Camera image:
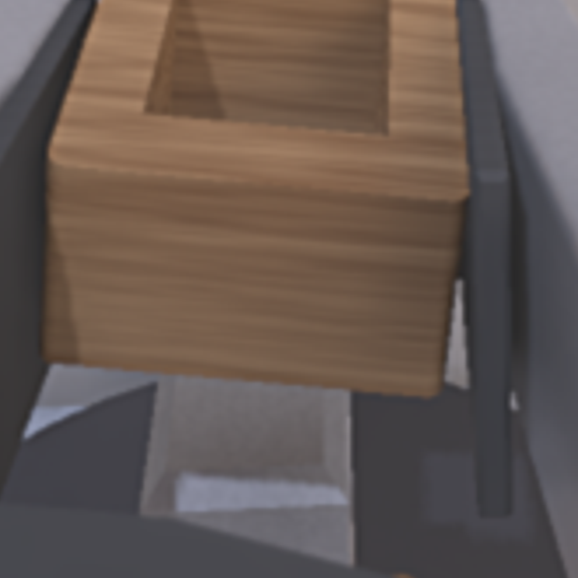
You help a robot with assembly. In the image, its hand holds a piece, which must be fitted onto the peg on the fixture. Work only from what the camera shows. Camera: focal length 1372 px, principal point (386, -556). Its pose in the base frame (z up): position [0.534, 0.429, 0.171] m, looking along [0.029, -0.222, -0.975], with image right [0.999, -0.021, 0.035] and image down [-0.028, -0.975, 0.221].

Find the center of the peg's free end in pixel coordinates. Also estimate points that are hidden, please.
(249, 396)

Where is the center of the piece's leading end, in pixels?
(259, 224)

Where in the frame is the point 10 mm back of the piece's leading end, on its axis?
(268, 125)

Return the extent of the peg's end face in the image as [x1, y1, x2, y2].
[164, 328, 325, 471]

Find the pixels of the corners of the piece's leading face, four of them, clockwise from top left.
(115, 86), (433, 115), (445, 402), (33, 365)

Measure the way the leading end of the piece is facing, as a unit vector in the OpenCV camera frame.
[-0.10, 0.97, 0.21]

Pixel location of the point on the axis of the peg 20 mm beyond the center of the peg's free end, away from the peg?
(239, 211)

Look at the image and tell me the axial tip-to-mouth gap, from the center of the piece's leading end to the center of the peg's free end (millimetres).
20.6 mm

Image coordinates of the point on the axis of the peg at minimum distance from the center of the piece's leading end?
(239, 205)

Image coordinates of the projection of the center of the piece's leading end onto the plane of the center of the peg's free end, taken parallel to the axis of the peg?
(269, 417)

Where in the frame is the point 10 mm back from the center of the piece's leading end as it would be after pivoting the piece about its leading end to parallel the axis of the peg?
(254, 125)

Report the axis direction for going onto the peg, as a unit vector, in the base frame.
[0.00, -1.00, 0.00]

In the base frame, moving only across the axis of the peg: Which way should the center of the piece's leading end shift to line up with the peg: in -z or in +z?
-z

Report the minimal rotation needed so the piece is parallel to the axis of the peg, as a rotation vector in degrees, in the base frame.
[0, 0, 7]

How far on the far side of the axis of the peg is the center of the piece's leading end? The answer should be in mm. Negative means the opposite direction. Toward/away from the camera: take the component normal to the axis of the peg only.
-2.4

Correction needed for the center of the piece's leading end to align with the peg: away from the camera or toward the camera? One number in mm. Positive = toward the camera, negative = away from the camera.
-2.4

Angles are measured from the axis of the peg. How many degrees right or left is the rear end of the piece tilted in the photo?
7° right.

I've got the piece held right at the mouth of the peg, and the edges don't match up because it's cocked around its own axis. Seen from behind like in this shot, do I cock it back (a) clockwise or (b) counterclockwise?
b

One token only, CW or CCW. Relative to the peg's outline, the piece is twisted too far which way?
CW

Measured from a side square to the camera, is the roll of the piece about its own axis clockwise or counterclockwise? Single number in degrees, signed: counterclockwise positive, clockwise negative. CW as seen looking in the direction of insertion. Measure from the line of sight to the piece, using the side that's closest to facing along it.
-1
